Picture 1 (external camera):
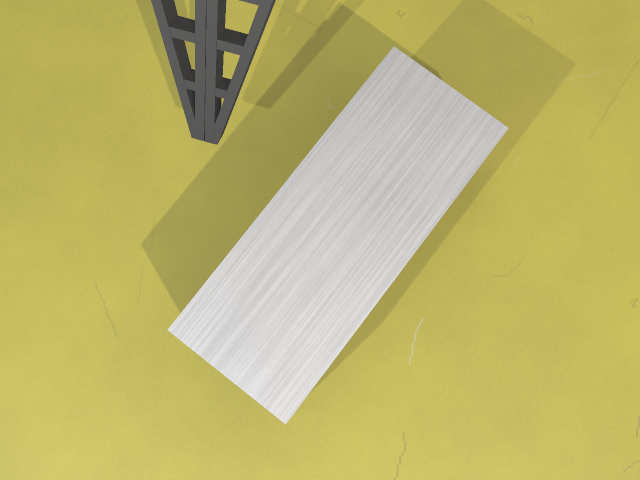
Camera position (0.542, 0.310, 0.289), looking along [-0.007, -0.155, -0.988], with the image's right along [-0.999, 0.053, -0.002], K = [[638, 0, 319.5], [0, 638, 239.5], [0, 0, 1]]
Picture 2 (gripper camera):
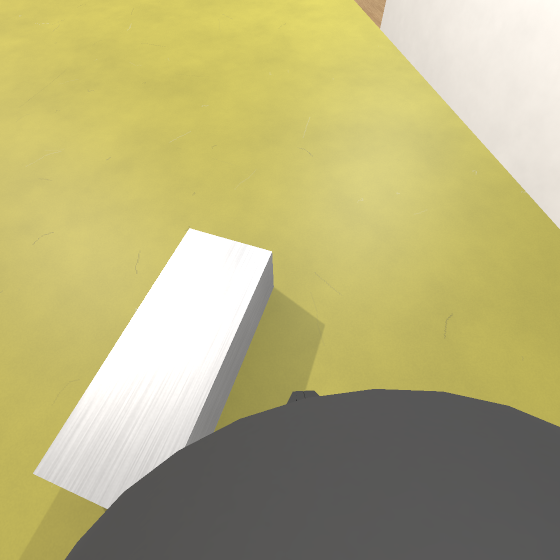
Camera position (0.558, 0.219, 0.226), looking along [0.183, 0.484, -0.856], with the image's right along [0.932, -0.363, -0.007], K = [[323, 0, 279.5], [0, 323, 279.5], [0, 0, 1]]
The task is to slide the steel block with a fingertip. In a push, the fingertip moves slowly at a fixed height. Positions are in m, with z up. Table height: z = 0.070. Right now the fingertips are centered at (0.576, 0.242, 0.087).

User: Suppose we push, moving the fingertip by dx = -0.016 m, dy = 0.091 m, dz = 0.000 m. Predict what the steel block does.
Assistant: It slides, and turns counterclockwise by about 30° (seen from above).
